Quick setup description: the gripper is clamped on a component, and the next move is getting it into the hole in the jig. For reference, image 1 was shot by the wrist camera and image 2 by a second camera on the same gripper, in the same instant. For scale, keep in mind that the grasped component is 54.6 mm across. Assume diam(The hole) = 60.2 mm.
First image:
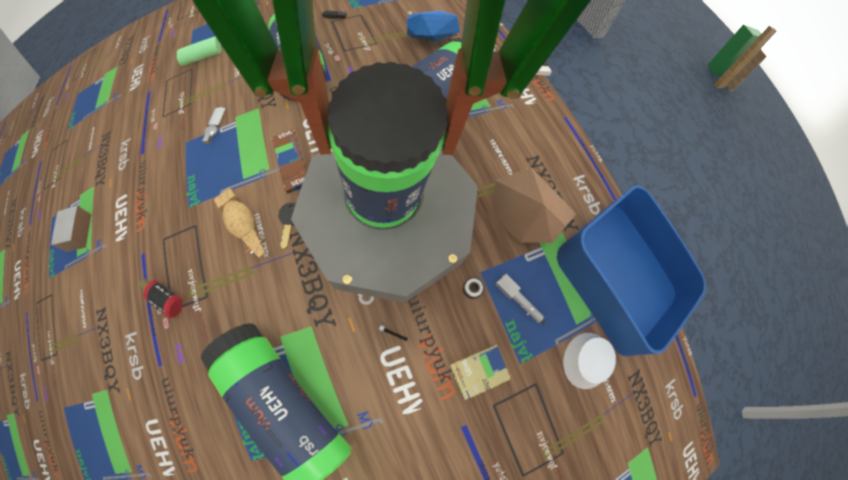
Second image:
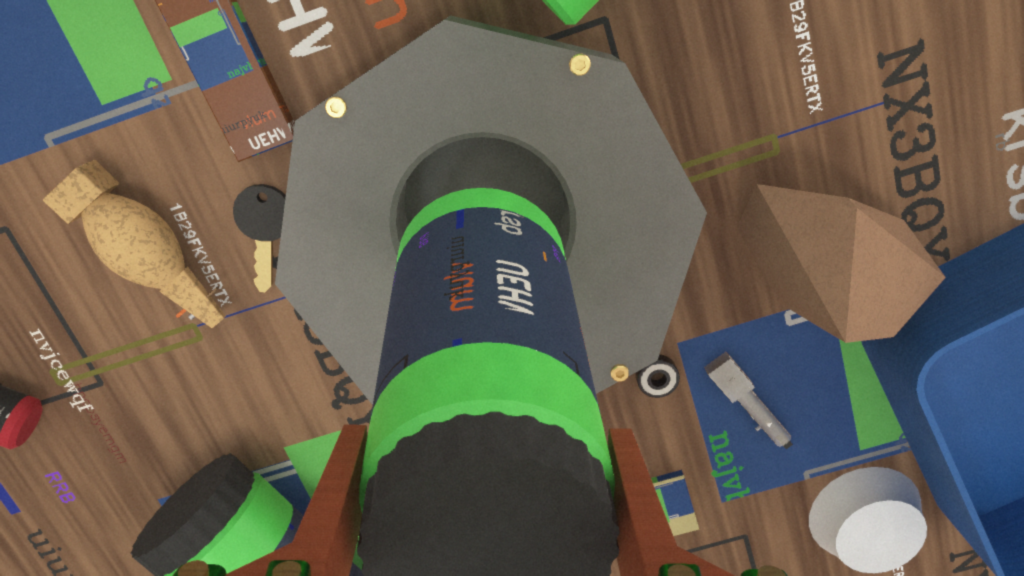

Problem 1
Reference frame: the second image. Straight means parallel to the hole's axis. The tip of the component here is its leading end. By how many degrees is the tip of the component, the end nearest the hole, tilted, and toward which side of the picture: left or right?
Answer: 2.3° to the left
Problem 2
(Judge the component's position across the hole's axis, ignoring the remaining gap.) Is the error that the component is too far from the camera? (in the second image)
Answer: Yes
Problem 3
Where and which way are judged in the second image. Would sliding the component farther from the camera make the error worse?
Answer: Yes
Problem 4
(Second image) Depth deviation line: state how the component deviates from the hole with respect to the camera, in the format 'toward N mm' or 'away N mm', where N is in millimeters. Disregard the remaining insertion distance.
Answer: away 7.8 mm
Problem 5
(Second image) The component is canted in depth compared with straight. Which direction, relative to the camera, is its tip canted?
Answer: Toward the camera
